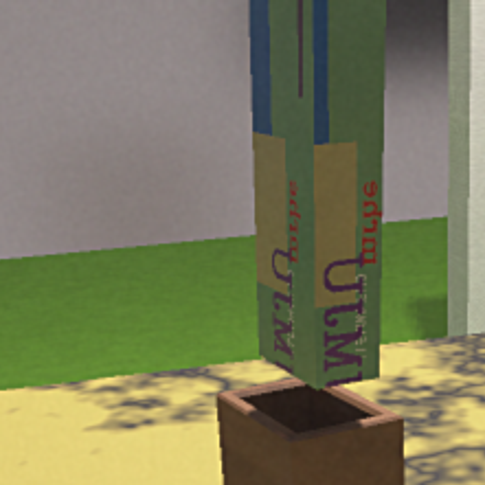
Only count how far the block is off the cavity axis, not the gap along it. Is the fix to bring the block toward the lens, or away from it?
Away from the lens, 4 mm.
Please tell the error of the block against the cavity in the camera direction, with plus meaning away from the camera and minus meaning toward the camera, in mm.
-4 mm
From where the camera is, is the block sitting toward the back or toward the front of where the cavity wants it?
front
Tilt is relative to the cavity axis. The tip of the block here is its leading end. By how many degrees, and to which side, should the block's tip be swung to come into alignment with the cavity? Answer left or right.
2 degrees, right
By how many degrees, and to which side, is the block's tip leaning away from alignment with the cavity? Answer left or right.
2 degrees, left
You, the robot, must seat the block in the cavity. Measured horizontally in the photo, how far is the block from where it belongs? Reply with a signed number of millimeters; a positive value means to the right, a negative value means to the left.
+2 mm
